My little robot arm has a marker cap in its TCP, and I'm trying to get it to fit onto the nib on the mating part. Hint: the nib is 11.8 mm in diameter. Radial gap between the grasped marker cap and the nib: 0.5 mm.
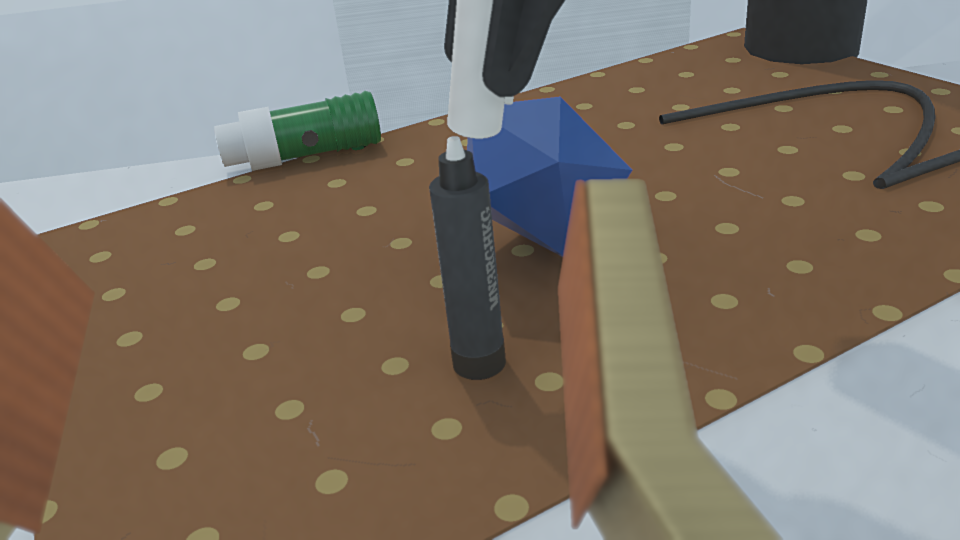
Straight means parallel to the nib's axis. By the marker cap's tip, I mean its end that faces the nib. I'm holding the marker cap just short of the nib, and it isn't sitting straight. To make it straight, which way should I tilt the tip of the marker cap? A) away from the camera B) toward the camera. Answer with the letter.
B
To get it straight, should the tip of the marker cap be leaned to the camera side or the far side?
Lean it 6° to the camera side.
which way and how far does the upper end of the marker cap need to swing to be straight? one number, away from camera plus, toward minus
+6°
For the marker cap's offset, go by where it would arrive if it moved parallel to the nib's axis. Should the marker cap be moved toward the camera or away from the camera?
toward the camera
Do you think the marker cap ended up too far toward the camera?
No
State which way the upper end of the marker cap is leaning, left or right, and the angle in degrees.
Right, 10 degrees
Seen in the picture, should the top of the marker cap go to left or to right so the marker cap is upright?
left
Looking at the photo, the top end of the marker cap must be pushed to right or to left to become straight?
left
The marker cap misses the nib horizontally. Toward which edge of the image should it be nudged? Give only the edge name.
left
